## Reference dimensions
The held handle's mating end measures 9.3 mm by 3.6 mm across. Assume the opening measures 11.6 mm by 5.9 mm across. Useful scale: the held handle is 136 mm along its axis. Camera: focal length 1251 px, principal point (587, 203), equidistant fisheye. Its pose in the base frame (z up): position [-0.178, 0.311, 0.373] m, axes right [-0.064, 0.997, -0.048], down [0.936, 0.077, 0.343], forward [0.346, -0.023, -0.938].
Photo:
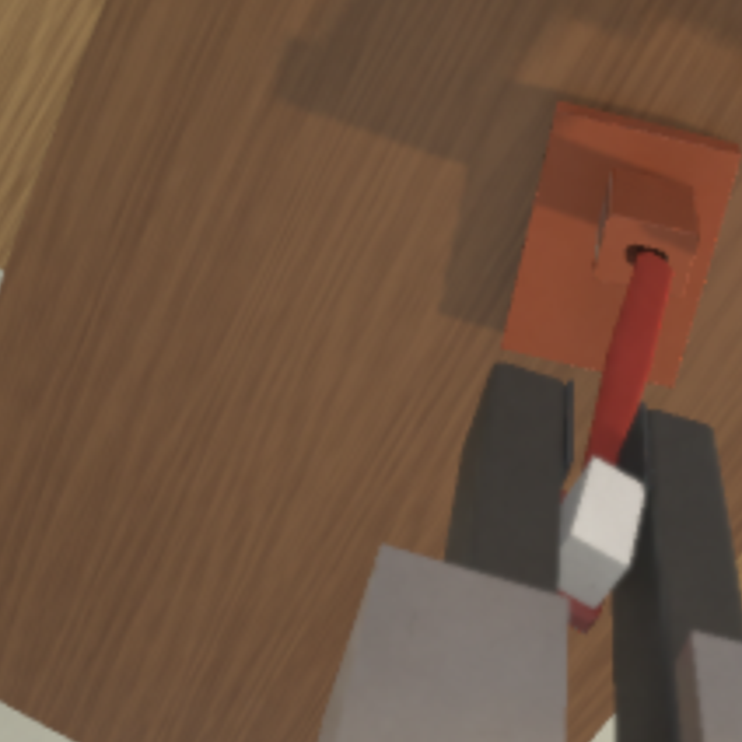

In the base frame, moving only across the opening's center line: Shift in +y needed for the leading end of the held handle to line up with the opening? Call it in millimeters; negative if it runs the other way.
-2.0

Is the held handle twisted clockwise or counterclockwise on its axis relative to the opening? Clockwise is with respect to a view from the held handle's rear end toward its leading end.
clockwise

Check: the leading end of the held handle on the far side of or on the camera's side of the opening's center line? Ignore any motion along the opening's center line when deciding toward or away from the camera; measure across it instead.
camera's side

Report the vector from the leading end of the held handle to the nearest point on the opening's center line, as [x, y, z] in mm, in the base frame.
[8.8, -2.0, 0.0]

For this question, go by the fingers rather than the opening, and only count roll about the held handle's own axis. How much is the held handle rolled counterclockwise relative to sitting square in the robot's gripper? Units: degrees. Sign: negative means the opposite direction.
-11

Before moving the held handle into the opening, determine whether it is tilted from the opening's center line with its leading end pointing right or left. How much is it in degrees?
6° right

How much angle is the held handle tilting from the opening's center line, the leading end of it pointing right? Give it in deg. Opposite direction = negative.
6

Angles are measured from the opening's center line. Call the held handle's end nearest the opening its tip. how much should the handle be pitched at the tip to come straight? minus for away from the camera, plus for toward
+2°

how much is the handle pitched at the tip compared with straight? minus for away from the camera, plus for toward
-2°

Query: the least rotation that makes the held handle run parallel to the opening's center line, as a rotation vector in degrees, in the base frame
[-6, 1, 0]

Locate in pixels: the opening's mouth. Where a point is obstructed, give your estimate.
(645, 257)

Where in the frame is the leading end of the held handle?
(656, 260)

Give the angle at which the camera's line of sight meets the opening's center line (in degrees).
23

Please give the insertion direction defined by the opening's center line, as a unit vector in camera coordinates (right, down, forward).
[0.05, -0.34, 0.94]

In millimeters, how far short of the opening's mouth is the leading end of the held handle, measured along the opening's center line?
22.9 mm

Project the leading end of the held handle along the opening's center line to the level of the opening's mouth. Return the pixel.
(656, 225)
